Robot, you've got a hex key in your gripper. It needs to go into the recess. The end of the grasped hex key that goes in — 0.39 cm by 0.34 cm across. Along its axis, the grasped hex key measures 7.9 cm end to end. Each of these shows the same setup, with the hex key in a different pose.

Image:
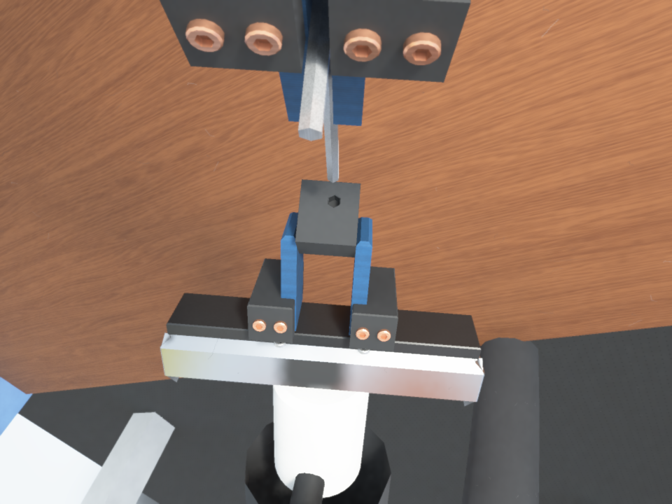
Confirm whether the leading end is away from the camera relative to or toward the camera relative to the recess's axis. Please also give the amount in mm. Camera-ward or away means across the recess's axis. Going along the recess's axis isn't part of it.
0.0 mm
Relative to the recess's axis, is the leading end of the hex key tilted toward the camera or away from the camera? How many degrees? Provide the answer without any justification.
0°
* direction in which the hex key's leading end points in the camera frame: [0.01, 0.26, 0.97]
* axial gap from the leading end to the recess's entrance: 20.5 mm

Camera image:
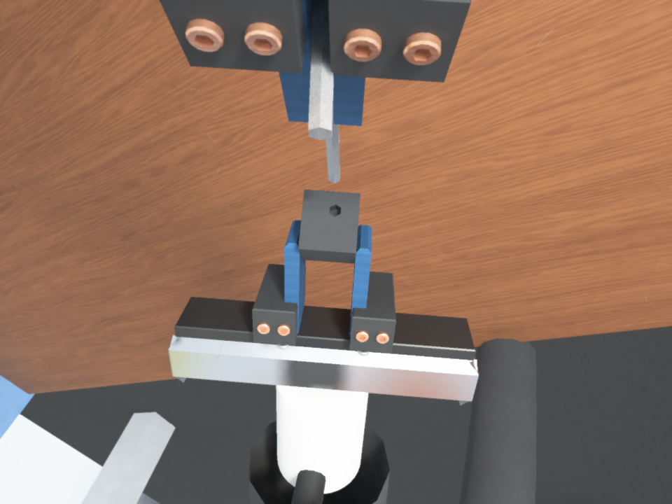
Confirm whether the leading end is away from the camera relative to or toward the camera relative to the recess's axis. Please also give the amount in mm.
toward, 0.2 mm
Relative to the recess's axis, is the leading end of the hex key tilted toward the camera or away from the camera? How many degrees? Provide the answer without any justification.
0°
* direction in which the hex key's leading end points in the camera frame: [0.02, 0.26, 0.96]
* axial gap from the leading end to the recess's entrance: 29.8 mm

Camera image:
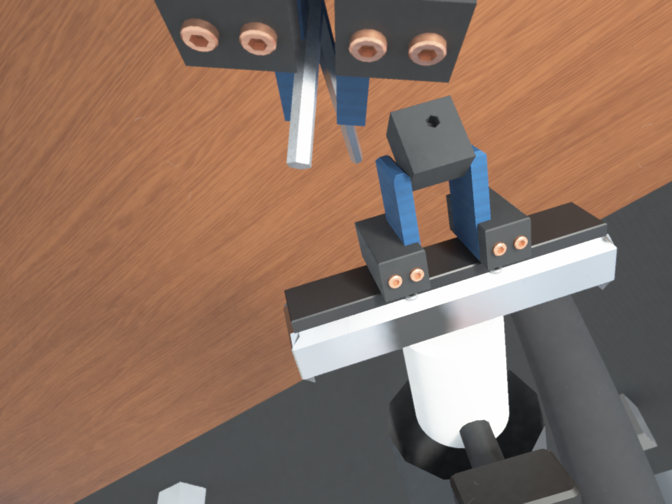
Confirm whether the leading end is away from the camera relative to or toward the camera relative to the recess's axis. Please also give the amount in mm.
toward, 20.1 mm
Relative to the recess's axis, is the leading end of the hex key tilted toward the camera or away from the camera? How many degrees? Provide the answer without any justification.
away, 8°
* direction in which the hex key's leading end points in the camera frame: [0.13, 0.14, 0.98]
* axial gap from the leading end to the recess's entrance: 3.4 mm

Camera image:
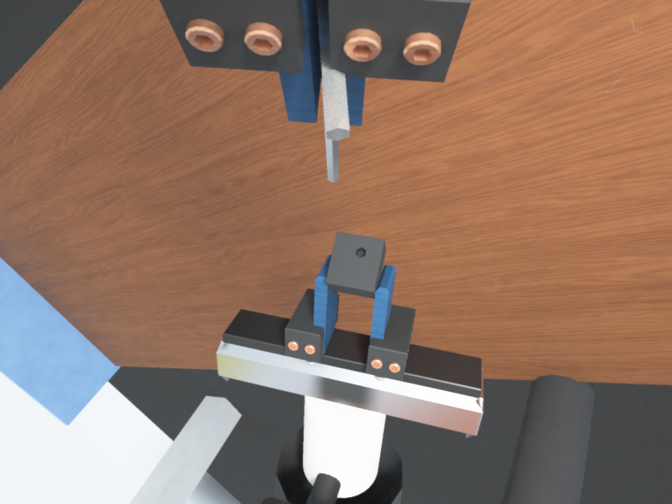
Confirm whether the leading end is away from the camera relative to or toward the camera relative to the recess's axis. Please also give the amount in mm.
away, 7.1 mm
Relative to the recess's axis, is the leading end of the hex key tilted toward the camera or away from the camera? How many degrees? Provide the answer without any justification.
away, 3°
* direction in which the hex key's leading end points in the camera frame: [0.01, 0.26, 0.97]
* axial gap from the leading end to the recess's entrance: 62.0 mm

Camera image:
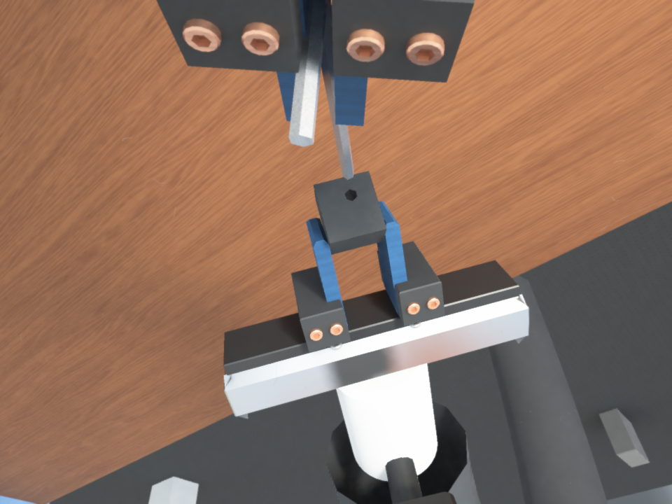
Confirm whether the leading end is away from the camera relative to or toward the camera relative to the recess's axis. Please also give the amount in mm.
toward, 3.2 mm
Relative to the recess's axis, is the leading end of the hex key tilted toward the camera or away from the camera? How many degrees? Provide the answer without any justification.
away, 1°
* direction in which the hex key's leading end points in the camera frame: [0.09, 0.24, 0.97]
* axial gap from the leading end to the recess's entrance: 25.2 mm

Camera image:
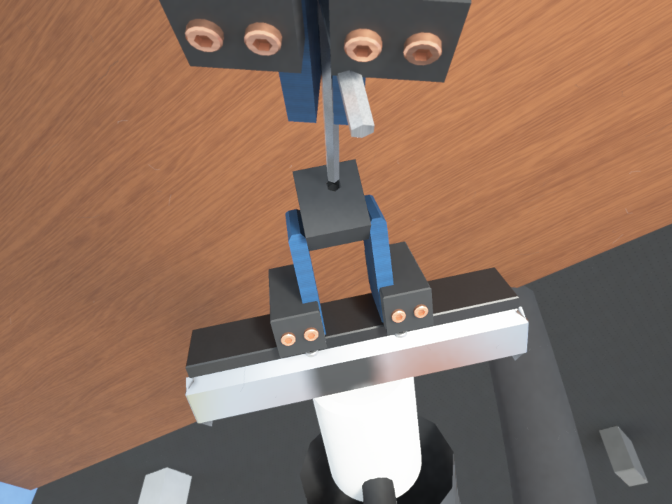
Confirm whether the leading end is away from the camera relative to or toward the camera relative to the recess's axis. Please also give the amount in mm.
away, 0.1 mm
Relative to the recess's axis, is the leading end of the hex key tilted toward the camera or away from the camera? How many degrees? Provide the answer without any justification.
0°
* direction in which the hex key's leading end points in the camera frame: [0.01, 0.26, 0.97]
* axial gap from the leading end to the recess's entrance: 5.6 mm

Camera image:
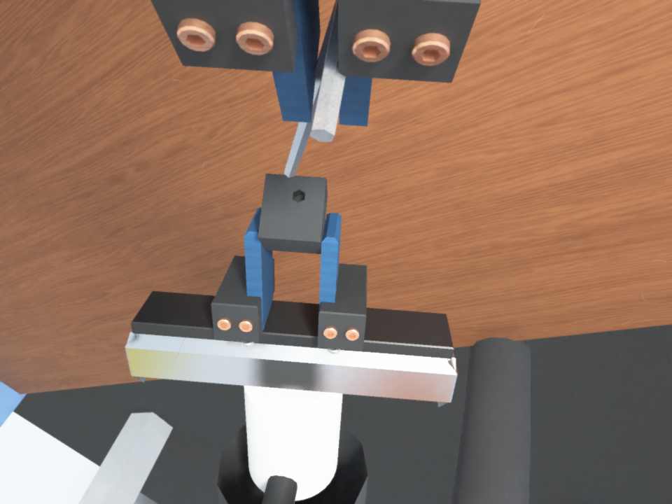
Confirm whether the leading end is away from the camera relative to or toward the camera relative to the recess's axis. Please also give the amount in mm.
away, 1.6 mm
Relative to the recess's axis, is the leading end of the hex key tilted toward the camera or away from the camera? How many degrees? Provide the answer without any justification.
away, 4°
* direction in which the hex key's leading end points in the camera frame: [-0.22, 0.23, 0.95]
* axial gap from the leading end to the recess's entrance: 16.3 mm
